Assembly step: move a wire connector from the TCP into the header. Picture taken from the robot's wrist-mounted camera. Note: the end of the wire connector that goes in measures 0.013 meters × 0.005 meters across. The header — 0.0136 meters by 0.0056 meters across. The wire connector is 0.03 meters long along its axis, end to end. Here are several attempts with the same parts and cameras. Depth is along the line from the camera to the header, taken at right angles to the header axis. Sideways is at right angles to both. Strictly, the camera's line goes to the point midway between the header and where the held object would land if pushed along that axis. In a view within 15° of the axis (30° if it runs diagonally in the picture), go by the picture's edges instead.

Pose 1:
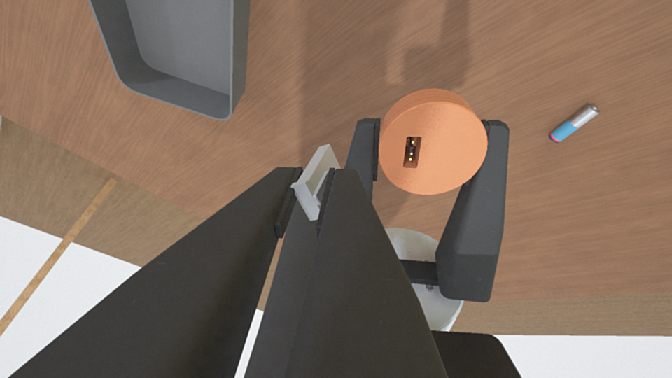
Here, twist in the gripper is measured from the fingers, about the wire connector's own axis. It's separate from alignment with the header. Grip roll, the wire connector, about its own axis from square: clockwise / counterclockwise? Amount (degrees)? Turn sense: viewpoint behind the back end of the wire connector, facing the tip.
22° counterclockwise
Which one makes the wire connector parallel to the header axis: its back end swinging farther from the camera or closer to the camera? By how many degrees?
1° closer
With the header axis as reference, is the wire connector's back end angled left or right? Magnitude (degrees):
6° left
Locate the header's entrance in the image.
[412, 152]
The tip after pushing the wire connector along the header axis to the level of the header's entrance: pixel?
[330, 158]
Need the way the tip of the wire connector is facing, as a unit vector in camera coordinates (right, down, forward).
[0.24, -0.57, 0.78]

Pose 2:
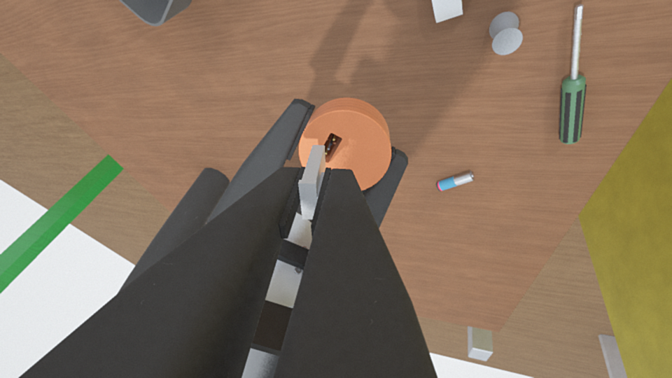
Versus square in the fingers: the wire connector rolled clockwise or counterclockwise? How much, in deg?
0°
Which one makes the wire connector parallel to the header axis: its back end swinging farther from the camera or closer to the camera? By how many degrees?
1° farther
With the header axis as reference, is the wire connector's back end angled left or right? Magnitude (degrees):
2° right
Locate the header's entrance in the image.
[329, 148]
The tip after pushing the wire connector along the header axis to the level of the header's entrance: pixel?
[321, 152]
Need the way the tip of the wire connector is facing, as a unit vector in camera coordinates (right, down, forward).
[0.07, -0.56, 0.82]

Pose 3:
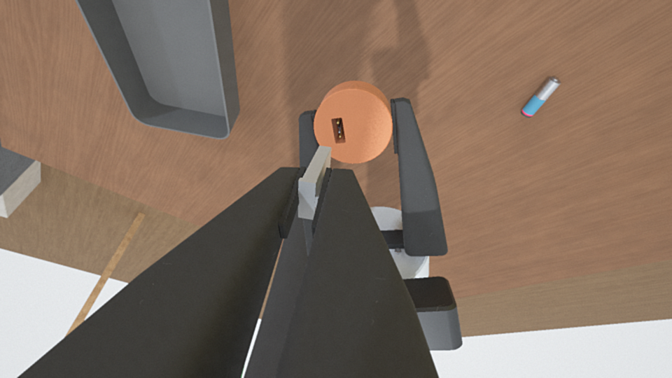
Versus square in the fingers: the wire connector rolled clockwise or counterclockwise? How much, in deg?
6° clockwise
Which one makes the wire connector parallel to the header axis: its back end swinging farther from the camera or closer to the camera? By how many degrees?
1° farther
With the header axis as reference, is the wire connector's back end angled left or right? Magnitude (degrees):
3° left
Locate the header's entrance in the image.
[338, 131]
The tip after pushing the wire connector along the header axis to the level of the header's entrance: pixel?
[335, 128]
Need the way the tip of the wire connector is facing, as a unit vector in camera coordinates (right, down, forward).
[0.17, -0.53, 0.83]

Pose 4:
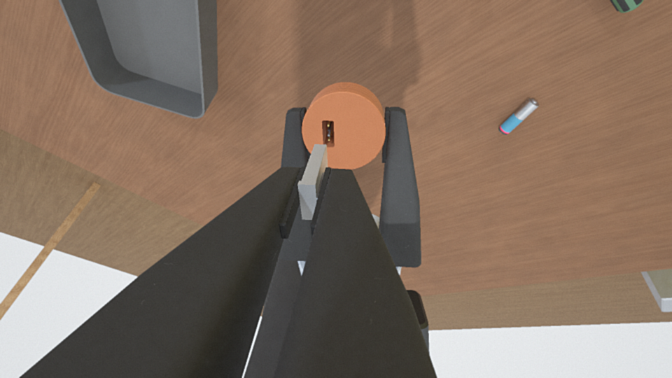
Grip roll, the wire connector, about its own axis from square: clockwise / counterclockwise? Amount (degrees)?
0°
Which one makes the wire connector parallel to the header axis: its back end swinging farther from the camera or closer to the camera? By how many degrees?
0°
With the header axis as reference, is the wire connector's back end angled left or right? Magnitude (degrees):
0°
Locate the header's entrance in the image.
[328, 134]
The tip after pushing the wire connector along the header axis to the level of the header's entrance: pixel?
[328, 134]
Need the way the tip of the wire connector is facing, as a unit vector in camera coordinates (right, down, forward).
[0.11, -0.58, 0.81]

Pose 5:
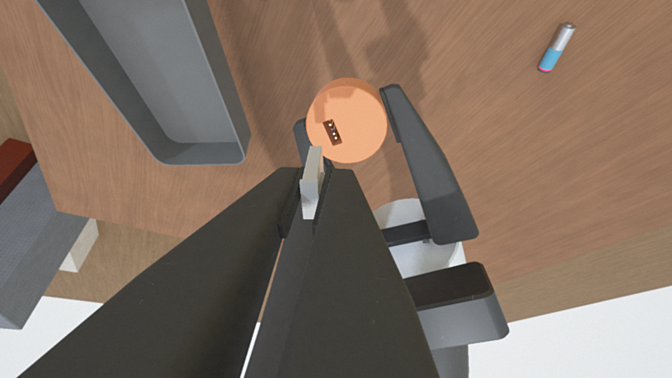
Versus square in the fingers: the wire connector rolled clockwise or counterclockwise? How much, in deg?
0°
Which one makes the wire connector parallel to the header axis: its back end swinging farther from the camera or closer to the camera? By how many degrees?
4° farther
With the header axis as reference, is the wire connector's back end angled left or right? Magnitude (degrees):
4° right
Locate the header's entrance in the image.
[332, 132]
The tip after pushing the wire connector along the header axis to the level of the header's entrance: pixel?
[326, 131]
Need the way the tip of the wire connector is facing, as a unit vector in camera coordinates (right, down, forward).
[0.03, -0.54, 0.84]

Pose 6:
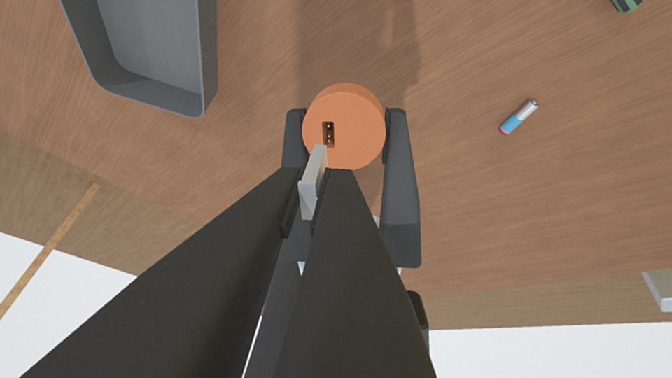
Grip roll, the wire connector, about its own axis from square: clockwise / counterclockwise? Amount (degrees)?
0°
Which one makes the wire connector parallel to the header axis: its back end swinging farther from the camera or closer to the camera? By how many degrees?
0°
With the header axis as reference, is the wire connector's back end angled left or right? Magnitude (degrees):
0°
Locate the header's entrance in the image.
[328, 135]
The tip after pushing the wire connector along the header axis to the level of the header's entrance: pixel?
[328, 135]
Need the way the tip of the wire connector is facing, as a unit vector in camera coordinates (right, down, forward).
[0.11, -0.57, 0.81]

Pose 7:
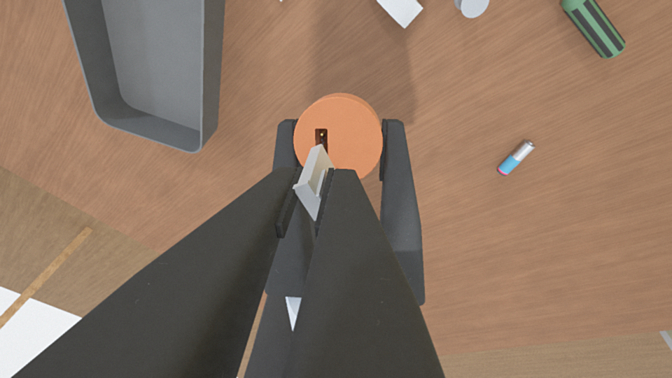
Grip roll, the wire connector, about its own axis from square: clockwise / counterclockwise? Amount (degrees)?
25° counterclockwise
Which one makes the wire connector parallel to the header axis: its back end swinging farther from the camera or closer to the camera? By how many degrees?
9° closer
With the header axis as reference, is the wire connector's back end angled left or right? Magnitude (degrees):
5° right
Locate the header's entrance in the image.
[321, 143]
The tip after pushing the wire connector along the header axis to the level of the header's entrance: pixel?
[327, 150]
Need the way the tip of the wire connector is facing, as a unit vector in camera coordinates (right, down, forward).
[0.11, -0.57, 0.81]

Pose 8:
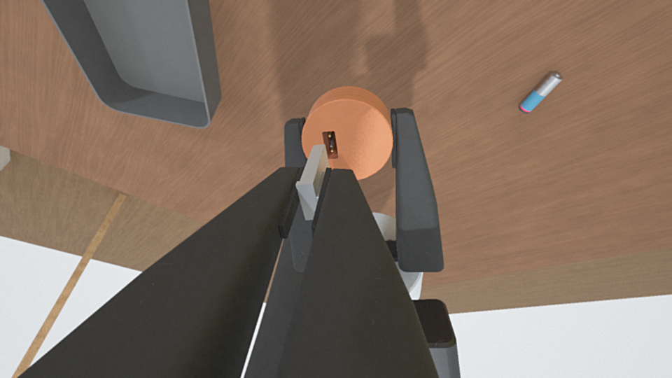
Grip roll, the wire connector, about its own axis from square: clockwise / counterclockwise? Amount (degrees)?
8° counterclockwise
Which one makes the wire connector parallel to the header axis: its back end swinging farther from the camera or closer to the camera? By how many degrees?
2° farther
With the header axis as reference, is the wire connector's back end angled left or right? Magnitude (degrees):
1° left
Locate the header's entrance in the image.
[330, 145]
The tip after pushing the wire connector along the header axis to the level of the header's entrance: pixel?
[325, 145]
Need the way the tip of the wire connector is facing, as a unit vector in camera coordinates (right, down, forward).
[0.11, -0.57, 0.81]
